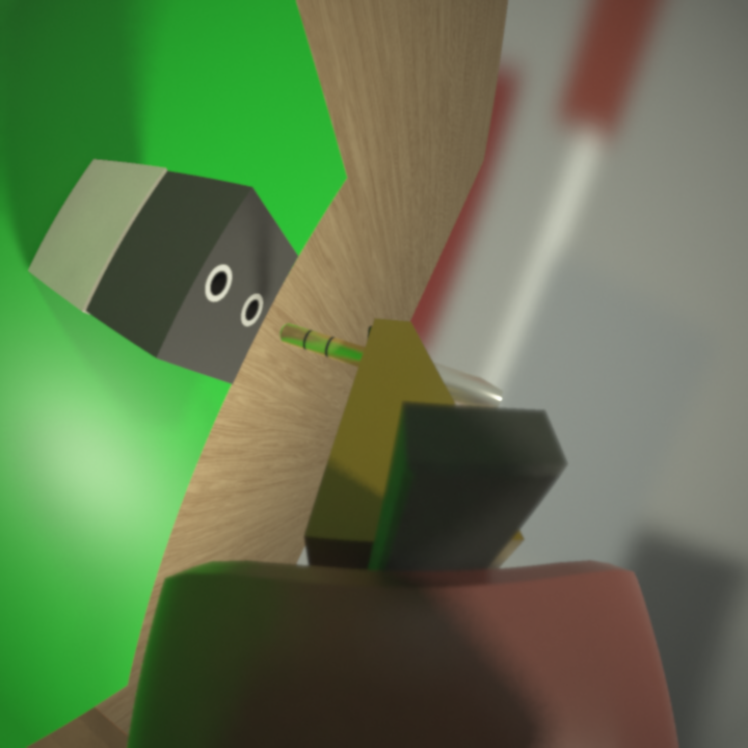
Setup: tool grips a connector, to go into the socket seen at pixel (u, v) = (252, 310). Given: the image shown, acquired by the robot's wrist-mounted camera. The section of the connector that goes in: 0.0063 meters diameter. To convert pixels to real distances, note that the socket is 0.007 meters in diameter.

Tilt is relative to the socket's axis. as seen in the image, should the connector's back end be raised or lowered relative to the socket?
it should be lowered.

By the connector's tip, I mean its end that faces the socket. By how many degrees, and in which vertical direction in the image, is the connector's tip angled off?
5° down

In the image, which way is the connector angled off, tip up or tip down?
Tip down

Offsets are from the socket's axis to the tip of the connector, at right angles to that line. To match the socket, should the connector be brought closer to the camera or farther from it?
Closer

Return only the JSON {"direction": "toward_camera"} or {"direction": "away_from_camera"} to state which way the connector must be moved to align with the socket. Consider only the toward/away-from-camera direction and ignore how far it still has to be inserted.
{"direction": "toward_camera"}

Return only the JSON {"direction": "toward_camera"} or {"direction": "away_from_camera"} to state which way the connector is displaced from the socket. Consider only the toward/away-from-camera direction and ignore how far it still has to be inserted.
{"direction": "away_from_camera"}

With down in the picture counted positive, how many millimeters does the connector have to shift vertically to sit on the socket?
-2 mm

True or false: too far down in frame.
True

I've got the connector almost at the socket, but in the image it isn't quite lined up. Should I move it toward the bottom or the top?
top

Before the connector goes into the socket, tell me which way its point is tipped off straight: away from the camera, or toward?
Away
